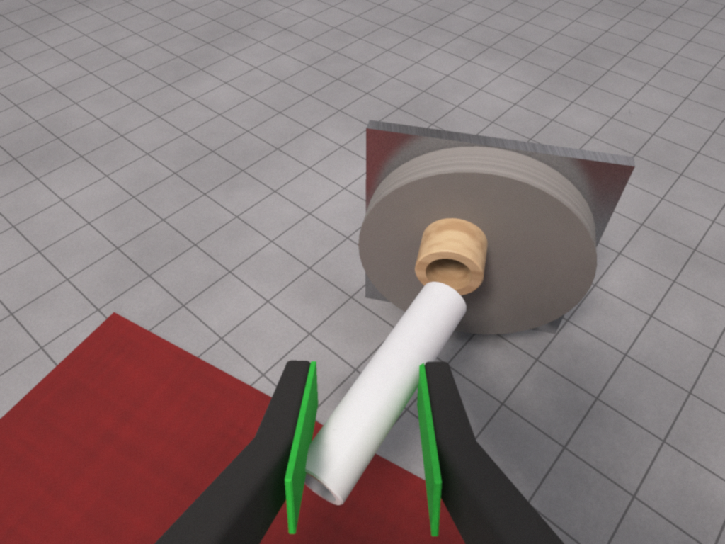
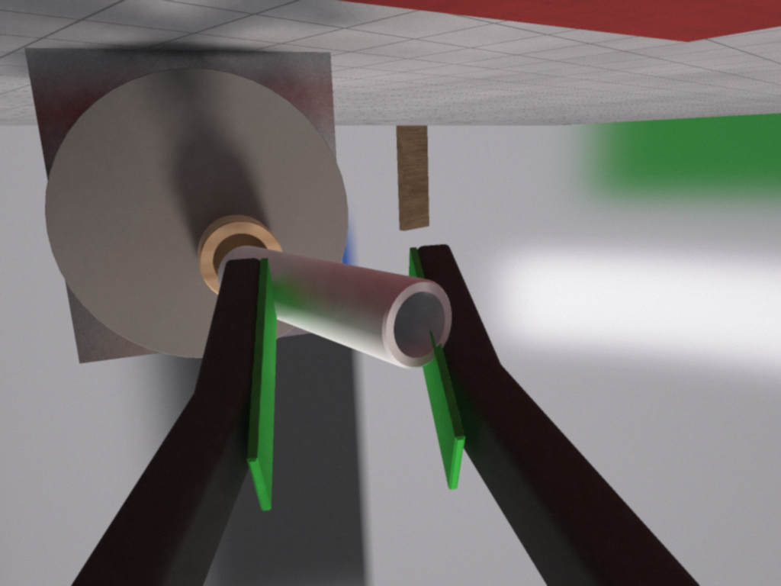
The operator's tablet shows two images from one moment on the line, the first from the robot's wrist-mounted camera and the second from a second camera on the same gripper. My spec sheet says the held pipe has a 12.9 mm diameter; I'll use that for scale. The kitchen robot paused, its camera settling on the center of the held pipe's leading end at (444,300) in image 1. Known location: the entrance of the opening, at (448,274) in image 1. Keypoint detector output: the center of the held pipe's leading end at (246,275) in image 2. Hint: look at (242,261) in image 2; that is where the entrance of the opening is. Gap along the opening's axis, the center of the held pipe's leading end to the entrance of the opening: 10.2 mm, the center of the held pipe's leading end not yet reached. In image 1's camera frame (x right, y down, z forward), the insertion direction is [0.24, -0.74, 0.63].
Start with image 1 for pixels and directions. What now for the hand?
Tilt the held pipe's tail end 19° right, pivoting on its tip. Move the held pipe 1.3 mm farther from the camera. Then guide it straight in.
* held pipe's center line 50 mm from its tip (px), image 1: (337,456)
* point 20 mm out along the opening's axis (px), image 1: (437,332)
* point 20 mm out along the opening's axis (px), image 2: (250,278)
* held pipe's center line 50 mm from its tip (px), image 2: (386,315)
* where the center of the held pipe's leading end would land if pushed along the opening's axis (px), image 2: (242,266)
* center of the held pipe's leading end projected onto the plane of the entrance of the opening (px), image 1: (449,271)

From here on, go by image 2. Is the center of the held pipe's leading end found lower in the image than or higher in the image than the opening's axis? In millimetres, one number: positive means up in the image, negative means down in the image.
-1.3

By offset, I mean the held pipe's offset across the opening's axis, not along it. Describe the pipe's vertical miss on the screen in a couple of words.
Too far down

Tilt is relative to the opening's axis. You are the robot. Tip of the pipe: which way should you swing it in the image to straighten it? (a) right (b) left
a
